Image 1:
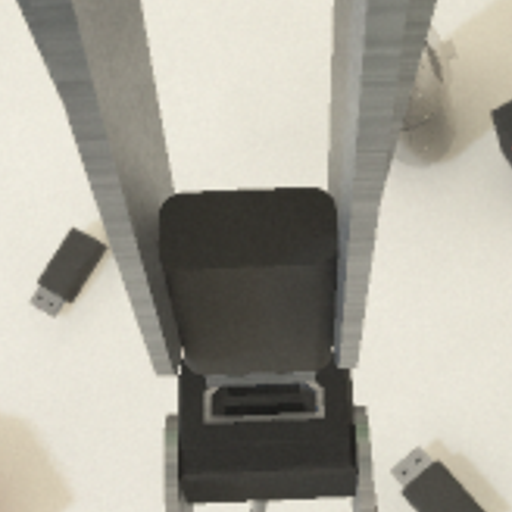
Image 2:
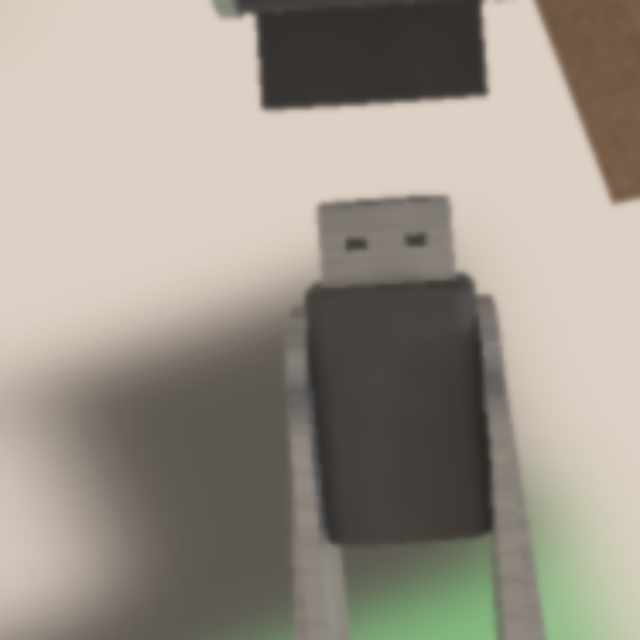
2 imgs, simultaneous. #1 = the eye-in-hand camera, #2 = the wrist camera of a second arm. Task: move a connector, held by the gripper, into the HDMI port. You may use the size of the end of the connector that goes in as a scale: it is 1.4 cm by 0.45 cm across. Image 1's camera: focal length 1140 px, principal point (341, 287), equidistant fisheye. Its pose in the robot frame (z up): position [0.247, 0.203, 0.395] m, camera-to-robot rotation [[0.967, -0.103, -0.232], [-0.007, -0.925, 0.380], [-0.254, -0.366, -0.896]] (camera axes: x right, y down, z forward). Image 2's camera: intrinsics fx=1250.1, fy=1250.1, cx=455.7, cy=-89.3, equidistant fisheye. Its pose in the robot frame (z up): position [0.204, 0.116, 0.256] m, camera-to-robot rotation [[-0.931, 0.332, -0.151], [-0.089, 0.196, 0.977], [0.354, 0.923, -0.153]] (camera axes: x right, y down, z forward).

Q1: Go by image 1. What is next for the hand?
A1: It's lined up and straight, so slide it straight in.
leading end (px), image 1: (260, 369)
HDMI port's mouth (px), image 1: (263, 397)
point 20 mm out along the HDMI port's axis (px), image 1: (258, 338)
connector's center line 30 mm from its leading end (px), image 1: (250, 261)
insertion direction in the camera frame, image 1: [-0.03, 0.44, 0.90]
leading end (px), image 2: (383, 199)
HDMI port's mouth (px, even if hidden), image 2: (376, 102)
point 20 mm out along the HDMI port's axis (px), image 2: (390, 289)
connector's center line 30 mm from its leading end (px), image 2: (404, 468)
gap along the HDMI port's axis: 10.3 mm
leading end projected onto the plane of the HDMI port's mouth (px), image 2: (376, 102)
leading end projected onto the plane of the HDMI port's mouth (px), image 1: (263, 397)
